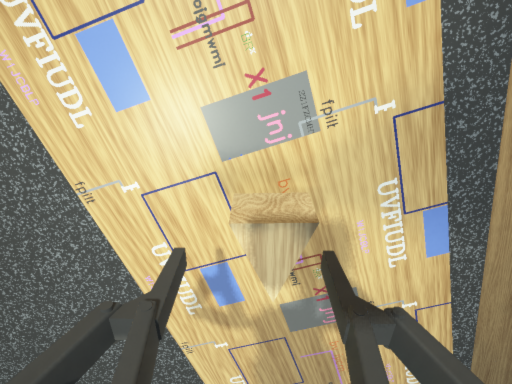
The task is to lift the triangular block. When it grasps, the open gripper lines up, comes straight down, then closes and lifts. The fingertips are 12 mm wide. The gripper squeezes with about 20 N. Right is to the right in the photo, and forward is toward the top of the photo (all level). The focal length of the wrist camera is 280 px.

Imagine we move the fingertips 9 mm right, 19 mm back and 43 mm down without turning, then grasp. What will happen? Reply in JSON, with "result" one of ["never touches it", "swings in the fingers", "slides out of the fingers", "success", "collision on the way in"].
{"result": "success"}

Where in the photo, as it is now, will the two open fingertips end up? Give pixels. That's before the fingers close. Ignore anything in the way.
(215, 239) and (318, 241)

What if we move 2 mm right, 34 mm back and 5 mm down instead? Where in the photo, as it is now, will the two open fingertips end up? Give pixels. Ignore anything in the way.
(198, 297) and (318, 299)

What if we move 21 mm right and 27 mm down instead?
(230, 228) and (346, 231)

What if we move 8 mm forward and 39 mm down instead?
(199, 206) and (310, 208)

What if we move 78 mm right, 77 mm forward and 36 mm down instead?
(335, 94) and (472, 97)
